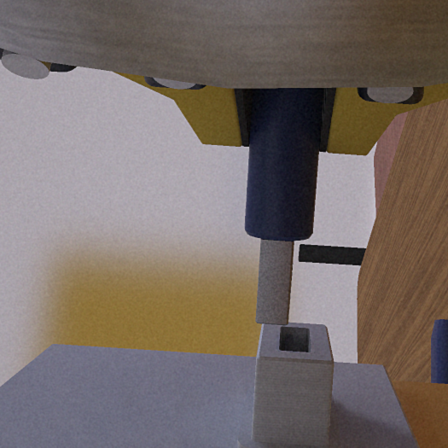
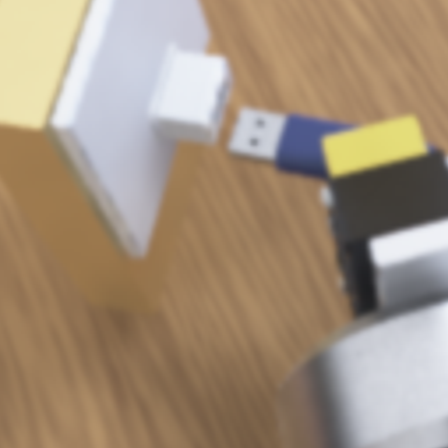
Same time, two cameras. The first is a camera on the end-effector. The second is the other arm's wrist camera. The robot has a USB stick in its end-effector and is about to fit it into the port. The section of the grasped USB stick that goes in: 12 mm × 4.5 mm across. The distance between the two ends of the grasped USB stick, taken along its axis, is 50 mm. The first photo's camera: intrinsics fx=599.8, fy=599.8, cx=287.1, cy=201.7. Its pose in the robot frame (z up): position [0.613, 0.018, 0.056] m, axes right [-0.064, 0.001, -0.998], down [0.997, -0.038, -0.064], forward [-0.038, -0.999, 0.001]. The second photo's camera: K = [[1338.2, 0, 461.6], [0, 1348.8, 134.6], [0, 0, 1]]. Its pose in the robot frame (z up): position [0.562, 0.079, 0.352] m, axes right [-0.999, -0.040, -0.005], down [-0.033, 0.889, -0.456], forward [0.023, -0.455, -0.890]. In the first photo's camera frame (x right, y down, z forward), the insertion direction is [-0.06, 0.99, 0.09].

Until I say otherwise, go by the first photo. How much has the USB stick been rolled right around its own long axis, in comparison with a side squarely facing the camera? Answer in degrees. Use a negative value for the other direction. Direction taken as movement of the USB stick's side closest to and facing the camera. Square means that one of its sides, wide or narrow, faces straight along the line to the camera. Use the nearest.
-2

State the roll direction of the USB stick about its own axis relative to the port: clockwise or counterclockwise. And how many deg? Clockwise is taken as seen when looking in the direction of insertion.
clockwise, 1 degree

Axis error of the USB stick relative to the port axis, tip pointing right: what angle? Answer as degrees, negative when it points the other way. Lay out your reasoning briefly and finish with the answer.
Tip at (273, 311)
30 mm back along its center line: (287, 103)
If it were straight, that would be at (286, 104)
The difference has a component of 1.2 px right
At about 7.11 px/mm, that's 1.2 / 7.11 = 0.2 mm
Its back end leans asin(0.2 / 30) = 0° that way
=> 0

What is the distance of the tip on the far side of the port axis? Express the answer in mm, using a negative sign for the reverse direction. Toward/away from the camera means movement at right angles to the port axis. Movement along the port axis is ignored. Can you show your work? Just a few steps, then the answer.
The first photo: tip at (273, 311), port at (295, 338)
The second photo: tip at (236, 132), port at (220, 101)
Let g be the gap along the axis, d the offset away from the first photo's camera, and s the offset to the right in the first photo
s ≈ -3.5 mm
In the first photo it looks 3.7 mm out along the axis: 0.95 g + 0.31 d + 0.01 s = 3.7
In the second photo it looks 6.9 mm across the axis (down is positive): -0.89 d + 0.46 s = 6.9
Solving: g = 7.1 mm, d = -9.6 mm
=> -9.6

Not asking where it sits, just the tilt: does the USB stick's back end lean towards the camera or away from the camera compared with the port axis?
towards

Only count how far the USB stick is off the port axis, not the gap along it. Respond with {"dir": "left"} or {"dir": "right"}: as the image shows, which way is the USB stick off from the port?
{"dir": "left"}
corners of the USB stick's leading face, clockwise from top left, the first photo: (261, 298), (290, 300), (288, 326), (255, 323)
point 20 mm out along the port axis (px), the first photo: (303, 217)
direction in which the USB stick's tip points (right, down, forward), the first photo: [-0.07, 0.99, 0.14]
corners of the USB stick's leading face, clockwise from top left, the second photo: (241, 107), (244, 116), (230, 157), (227, 149)
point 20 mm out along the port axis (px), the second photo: (297, 113)
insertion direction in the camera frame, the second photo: [-0.99, -0.15, 0.08]
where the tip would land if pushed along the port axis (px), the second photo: (208, 128)
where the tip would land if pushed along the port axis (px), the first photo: (270, 357)

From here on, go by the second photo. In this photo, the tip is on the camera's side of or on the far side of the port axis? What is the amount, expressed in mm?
camera's side, 7.4 mm

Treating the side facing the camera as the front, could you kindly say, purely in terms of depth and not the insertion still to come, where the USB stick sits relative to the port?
In front of it
